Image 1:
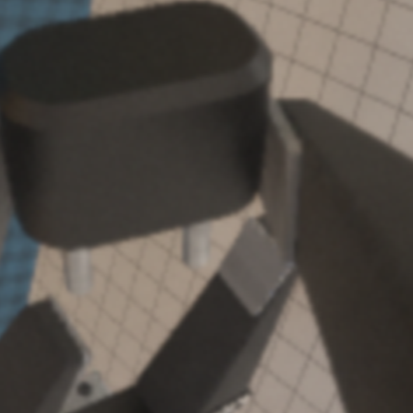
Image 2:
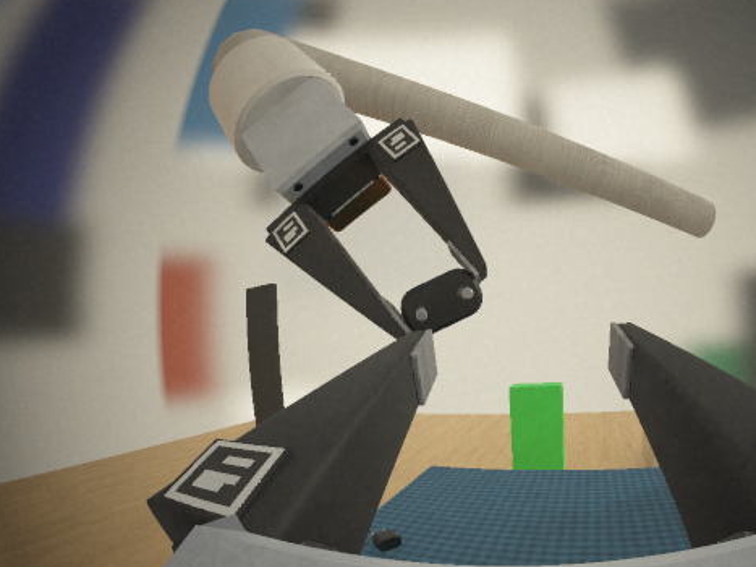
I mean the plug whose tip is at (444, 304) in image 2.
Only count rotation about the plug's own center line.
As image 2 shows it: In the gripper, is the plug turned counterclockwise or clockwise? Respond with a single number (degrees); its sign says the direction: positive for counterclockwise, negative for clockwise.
-15

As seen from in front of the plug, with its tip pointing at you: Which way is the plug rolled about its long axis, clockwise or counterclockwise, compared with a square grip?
Clockwise

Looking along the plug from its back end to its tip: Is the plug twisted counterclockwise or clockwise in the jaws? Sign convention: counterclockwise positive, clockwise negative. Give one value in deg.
15

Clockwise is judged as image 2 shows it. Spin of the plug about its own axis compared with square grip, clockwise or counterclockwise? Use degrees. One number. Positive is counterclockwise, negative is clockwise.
-15
